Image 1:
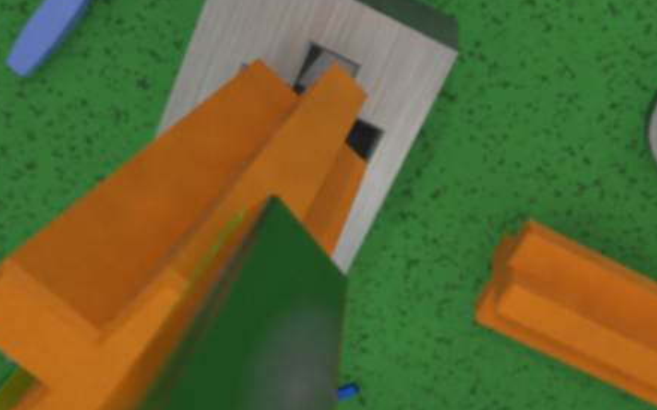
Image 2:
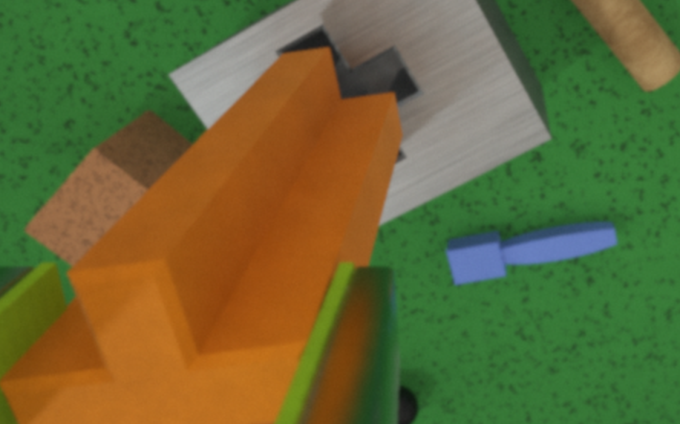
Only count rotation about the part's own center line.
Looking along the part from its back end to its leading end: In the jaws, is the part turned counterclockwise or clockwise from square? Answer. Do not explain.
counterclockwise

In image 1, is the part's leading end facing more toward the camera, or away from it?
away

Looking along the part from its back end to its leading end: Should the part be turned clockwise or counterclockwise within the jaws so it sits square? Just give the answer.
clockwise
